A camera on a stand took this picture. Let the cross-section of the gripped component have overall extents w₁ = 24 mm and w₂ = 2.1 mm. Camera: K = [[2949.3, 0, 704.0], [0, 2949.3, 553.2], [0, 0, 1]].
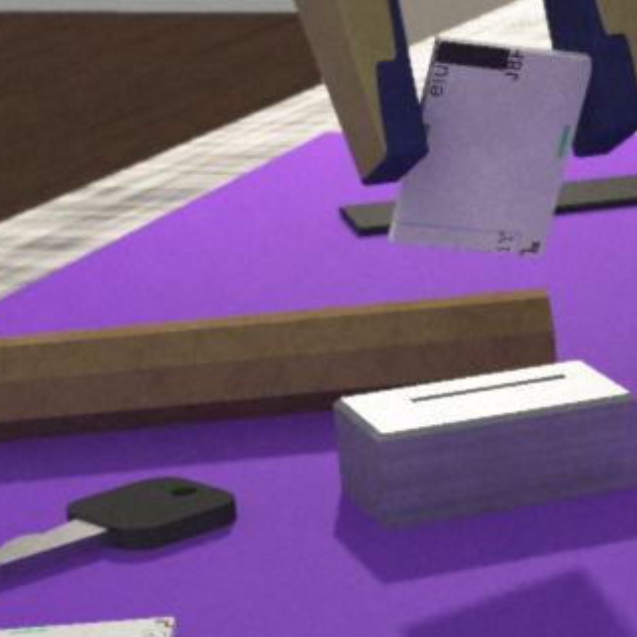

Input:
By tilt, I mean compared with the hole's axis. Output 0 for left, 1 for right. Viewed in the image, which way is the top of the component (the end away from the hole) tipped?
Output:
1

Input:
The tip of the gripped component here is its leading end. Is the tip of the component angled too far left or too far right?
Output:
Too far left

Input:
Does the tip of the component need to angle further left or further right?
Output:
Further right

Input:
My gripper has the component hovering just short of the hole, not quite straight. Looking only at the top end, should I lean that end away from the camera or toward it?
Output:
Away from the camera.

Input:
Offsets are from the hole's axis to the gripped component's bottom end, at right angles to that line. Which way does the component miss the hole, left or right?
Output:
left

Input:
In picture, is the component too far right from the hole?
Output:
No

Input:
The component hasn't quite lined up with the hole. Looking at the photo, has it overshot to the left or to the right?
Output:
It has overshot to the left.

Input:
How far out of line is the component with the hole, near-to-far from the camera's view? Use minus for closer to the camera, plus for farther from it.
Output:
+6.8 mm
